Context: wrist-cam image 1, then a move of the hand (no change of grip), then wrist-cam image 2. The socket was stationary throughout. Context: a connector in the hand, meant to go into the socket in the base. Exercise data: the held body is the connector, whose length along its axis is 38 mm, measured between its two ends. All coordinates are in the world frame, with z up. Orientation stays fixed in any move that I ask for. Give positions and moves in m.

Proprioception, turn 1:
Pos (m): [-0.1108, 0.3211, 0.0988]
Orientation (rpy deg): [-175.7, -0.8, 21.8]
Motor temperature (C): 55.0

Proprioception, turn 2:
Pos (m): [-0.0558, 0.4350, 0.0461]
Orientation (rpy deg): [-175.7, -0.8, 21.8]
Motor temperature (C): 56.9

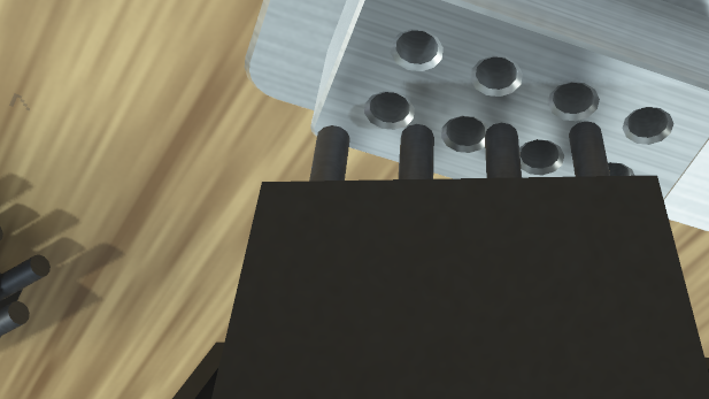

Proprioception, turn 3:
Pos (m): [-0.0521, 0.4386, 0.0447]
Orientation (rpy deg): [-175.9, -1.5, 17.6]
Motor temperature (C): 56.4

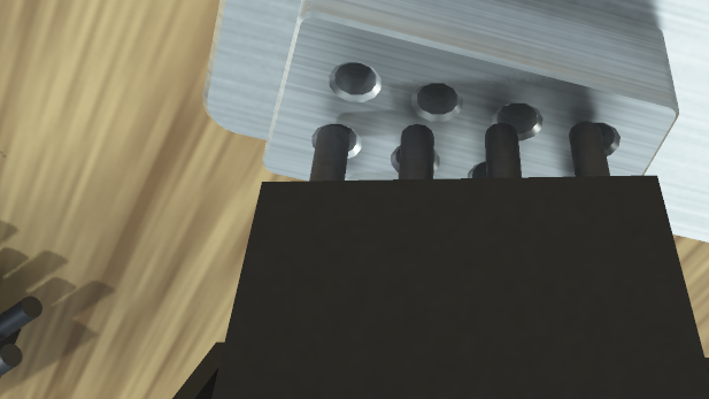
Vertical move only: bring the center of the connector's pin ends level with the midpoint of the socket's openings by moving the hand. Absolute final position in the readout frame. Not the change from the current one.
[-0.0521, 0.4386, 0.0426]

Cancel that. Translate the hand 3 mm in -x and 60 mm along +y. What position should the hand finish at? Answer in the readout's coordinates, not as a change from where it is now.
[-0.0551, 0.4986, 0.0447]

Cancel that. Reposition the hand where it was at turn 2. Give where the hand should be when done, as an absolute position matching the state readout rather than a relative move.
[-0.0558, 0.4350, 0.0461]
